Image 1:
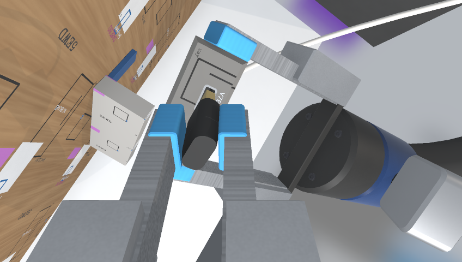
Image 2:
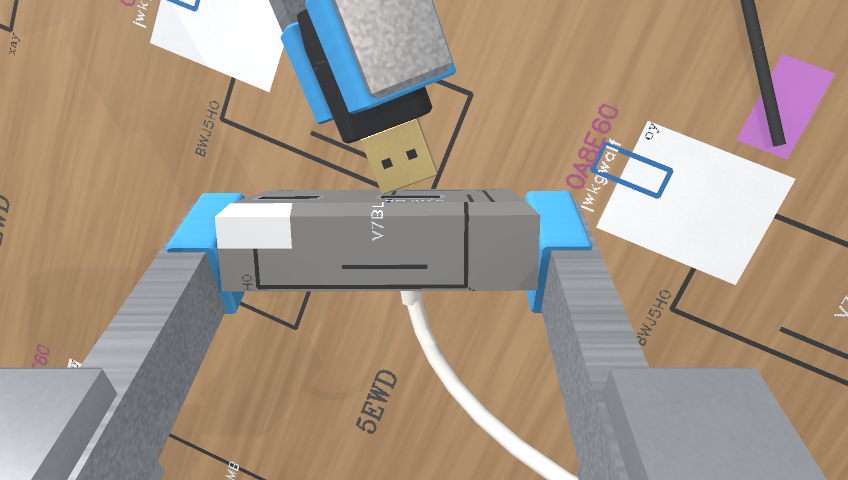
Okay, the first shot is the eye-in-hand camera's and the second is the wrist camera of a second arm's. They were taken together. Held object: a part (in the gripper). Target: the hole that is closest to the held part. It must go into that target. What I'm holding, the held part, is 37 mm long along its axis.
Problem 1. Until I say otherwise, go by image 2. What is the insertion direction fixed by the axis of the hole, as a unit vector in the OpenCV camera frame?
[0.01, 0.98, 0.21]
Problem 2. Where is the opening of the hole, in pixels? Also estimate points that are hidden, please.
(410, 196)
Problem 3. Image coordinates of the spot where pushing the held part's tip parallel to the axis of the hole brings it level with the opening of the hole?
(410, 196)
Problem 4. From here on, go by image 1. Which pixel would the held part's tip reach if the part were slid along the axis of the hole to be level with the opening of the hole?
(205, 100)
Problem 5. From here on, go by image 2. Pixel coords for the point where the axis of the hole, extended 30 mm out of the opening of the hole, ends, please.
(408, 43)
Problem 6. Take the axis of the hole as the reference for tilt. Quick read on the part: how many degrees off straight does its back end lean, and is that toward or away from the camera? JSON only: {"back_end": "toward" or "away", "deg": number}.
{"back_end": "toward", "deg": 6}
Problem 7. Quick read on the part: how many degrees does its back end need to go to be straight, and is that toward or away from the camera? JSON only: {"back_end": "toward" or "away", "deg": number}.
{"back_end": "away", "deg": 6}
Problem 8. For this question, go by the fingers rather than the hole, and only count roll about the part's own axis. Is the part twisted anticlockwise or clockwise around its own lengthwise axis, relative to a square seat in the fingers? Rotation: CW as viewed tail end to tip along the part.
clockwise
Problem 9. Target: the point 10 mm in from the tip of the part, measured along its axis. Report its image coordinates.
(392, 136)
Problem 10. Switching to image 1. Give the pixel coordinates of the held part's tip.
(205, 101)
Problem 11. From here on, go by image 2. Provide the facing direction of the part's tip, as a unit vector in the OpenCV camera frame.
[0.35, 0.89, 0.29]
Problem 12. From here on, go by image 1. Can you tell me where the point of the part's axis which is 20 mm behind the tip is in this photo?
(202, 126)
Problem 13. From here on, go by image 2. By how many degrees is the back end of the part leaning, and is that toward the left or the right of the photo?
20°, toward the left.
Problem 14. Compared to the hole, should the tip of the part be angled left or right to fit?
Left.
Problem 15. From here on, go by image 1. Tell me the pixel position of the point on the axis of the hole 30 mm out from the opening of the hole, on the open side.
(203, 114)
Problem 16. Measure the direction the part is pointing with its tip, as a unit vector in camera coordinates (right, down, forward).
[-0.01, -0.60, 0.80]
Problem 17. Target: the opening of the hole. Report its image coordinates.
(205, 100)
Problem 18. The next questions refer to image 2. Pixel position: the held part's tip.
(410, 182)
